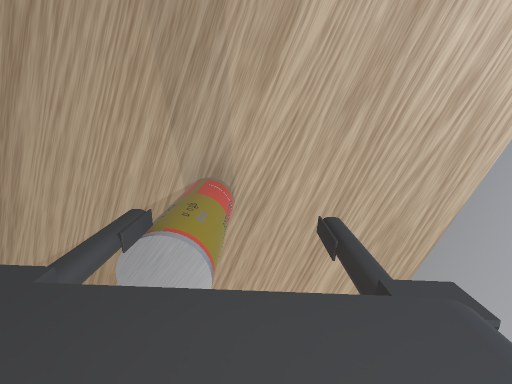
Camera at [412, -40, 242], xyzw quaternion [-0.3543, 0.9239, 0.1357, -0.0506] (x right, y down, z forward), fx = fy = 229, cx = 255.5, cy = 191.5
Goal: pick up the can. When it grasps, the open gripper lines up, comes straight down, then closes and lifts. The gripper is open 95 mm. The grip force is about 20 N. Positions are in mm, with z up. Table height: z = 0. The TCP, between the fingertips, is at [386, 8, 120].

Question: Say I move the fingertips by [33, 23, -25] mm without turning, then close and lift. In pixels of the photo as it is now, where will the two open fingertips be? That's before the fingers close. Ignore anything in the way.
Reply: [109, 195] and [249, 201]

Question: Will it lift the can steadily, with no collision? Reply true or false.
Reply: false

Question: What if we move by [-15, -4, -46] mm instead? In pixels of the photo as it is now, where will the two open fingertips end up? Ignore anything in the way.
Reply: [197, 201] and [319, 206]

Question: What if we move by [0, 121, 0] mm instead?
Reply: [52, 338] and [190, 343]

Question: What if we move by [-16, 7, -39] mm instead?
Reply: [187, 216] and [312, 221]

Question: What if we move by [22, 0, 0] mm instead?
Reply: [119, 192] and [290, 199]

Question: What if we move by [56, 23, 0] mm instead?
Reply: [43, 182] and [216, 189]

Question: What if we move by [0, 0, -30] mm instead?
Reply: [171, 200] and [306, 206]

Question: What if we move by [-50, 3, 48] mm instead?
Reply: [196, 342] and [422, 350]
